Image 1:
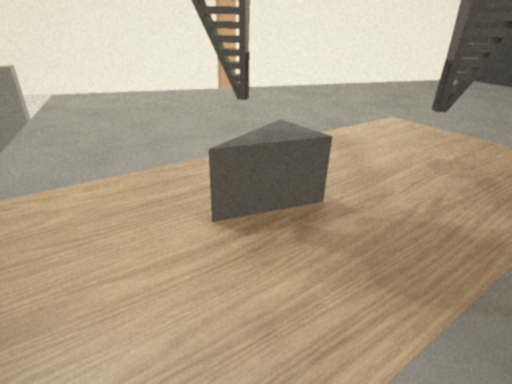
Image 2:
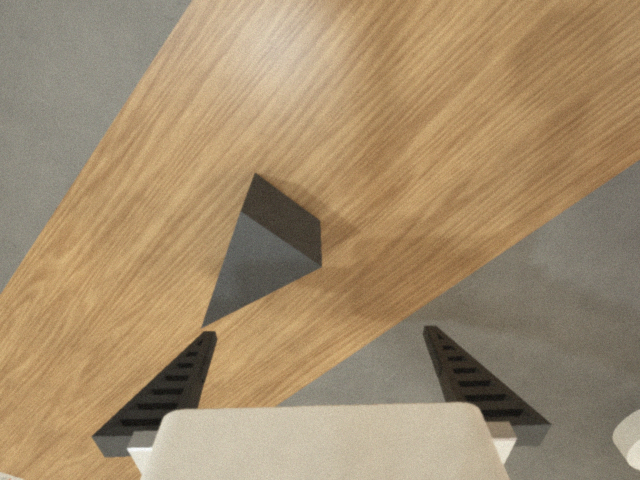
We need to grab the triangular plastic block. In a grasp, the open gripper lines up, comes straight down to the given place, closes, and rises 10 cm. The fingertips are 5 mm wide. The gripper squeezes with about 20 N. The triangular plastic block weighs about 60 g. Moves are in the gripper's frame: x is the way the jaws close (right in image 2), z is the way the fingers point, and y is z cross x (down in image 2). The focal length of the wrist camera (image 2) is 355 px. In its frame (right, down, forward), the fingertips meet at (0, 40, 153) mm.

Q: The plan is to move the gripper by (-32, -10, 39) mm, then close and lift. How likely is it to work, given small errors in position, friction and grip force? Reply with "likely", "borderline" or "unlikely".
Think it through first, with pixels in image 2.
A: Open fingertips: (168, 263) and (343, 259)
Their height above the table: 26 mm
Way in: clear.
The fingers overlap it by 18 mm from their tips.
Width at the pads: 38 mm
Once gripped, the pads press on it about 20° from head-on.
Weight: about 60 g
Center of mass: (258, 247), 6 mm horizontally from the middle of where it's gripped
The pads can hold that.
Answer: likely

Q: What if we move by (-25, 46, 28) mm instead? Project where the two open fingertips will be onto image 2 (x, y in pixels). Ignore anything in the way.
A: (198, 355) and (355, 352)

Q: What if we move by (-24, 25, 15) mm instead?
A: (183, 347) and (360, 343)
